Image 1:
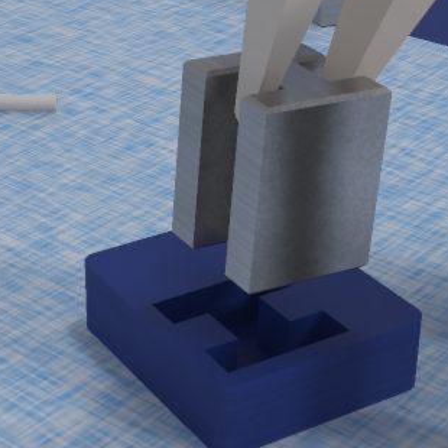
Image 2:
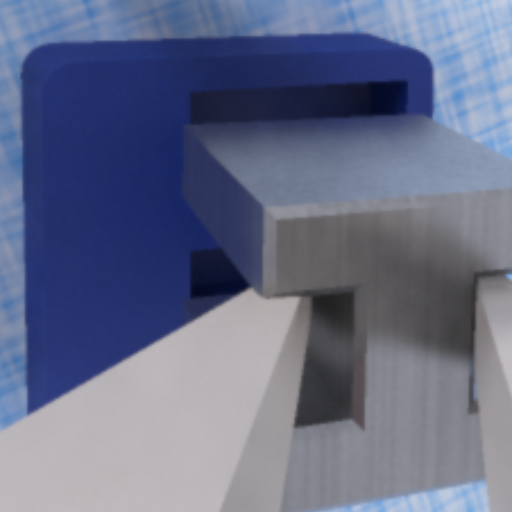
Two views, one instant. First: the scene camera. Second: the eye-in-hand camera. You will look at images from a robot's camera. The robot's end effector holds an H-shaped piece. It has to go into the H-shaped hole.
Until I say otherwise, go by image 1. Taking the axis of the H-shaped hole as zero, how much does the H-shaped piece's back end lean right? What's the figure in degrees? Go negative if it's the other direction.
3.3

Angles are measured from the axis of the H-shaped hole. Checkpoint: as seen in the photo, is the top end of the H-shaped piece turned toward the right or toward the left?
right

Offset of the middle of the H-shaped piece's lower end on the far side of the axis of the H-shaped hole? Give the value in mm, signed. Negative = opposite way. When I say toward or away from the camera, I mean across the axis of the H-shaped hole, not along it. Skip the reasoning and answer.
4.7

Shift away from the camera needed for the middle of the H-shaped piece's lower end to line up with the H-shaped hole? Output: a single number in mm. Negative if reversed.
-4.7

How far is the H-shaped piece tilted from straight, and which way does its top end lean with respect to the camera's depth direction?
2.1 degrees, top end away from the camera

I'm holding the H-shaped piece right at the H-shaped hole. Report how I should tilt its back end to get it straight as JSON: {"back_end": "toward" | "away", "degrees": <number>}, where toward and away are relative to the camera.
{"back_end": "toward", "degrees": 2.1}
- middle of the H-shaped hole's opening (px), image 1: (248, 317)
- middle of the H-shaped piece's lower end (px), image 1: (267, 251)
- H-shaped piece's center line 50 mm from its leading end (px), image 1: (285, 77)
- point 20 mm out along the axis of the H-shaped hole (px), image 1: (251, 253)
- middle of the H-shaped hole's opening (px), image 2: (302, 196)
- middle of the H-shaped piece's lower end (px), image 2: (303, 235)
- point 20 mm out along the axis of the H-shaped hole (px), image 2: (344, 226)
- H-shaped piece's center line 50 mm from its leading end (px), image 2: (415, 347)
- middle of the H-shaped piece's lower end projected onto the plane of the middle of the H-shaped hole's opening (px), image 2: (266, 207)
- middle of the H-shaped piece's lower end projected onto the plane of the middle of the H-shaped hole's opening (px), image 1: (265, 308)
